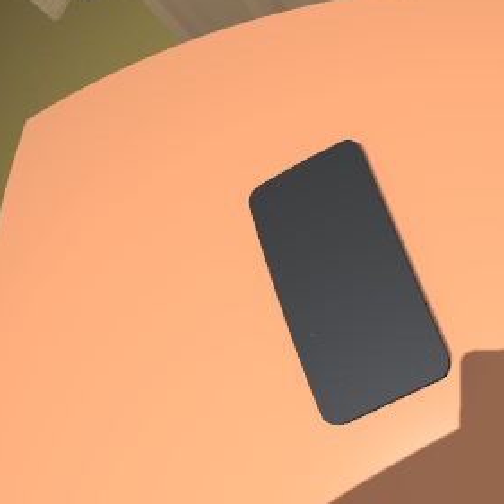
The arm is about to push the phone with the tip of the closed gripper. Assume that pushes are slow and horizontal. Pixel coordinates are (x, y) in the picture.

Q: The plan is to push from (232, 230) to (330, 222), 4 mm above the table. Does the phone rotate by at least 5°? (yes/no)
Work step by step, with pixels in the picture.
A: In the picture, it goes mostly right.
The center of mass is at (339, 273).
The push's line passes above the center of mass.
Pushing right, above the center of mass, turns it clockwise.
Answer: yes
